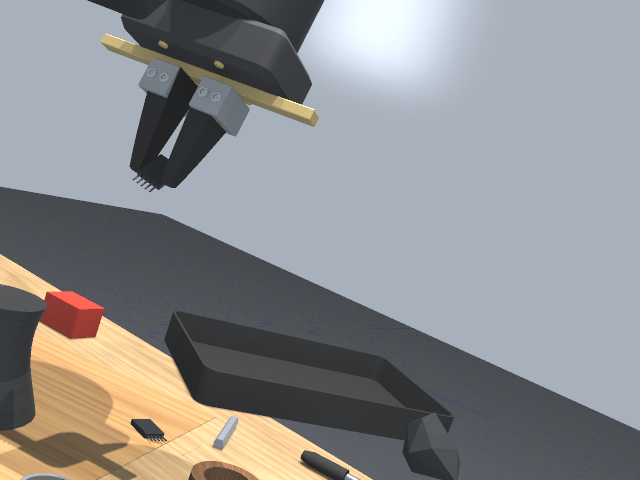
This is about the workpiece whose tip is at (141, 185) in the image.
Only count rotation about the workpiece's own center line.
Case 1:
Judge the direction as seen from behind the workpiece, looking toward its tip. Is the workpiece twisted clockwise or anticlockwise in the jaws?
anticlockwise

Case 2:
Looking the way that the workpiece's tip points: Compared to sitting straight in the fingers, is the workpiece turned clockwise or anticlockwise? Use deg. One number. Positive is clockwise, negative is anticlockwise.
-20
